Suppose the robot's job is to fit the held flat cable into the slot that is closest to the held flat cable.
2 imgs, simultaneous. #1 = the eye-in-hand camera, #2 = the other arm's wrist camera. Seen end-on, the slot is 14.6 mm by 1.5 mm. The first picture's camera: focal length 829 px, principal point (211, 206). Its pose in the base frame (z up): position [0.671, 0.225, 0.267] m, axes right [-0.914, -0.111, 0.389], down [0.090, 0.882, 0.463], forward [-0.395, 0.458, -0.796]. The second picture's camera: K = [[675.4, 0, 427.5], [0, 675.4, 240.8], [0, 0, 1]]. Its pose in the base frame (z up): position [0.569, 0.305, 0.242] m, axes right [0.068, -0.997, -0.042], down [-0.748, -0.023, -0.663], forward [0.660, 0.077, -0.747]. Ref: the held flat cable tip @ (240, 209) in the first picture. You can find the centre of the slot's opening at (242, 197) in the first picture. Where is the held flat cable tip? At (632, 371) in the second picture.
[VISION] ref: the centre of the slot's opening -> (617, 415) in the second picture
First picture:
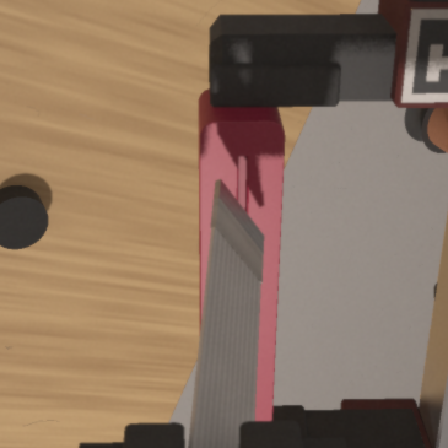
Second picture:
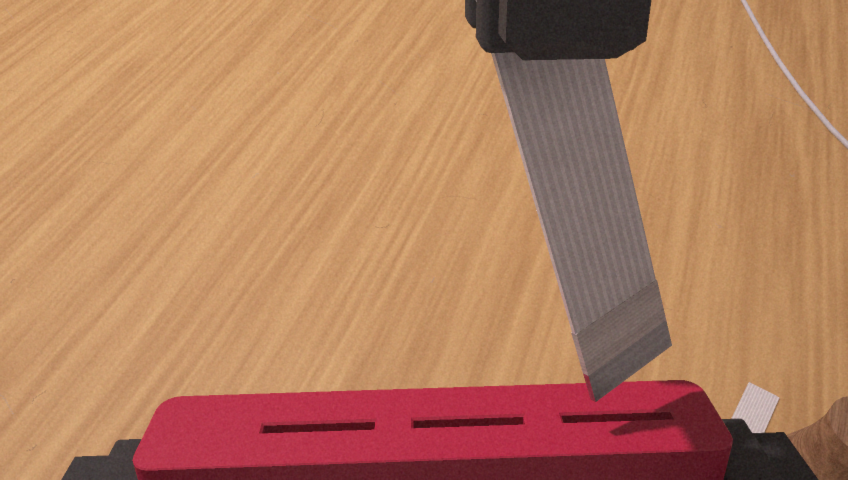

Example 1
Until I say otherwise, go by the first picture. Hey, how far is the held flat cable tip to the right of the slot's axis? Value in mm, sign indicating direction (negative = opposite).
-0.6

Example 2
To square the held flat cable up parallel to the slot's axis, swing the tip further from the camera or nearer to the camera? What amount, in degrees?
further, 17 degrees

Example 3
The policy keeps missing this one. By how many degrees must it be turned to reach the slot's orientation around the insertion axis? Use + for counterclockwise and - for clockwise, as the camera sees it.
-30°

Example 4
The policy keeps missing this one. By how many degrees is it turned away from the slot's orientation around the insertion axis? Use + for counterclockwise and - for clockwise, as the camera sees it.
30°

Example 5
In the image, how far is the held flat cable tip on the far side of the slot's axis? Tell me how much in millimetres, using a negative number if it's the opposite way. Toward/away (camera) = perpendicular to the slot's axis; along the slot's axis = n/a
-1.5

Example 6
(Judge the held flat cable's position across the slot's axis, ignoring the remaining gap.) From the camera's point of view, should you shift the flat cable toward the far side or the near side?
The far side
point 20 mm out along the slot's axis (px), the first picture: (251, 260)
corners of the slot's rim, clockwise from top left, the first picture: (238, 157), (248, 157), (246, 236), (237, 236)
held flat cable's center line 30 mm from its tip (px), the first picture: (228, 370)
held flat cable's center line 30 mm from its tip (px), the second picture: (576, 155)
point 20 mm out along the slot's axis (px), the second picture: (636, 285)
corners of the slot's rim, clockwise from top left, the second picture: (561, 413), (670, 410), (674, 417), (563, 421)
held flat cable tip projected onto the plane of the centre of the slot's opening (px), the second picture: (626, 411)
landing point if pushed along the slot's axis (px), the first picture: (238, 190)

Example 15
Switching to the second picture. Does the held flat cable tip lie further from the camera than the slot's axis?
yes

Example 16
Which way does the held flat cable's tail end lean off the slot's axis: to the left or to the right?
left

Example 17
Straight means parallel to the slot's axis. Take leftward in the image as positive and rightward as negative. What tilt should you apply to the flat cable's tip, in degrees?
18°
